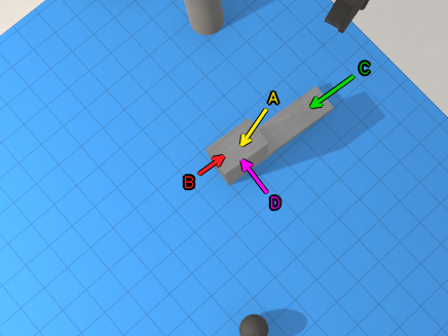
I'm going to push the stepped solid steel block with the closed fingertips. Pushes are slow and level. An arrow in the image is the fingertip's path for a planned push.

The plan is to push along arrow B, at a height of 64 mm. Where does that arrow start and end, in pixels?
From (199, 173) to (222, 157)

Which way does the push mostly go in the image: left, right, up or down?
right

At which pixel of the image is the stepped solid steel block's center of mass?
(249, 147)

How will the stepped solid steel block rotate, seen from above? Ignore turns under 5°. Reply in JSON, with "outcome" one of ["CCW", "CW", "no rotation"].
{"outcome": "no rotation"}
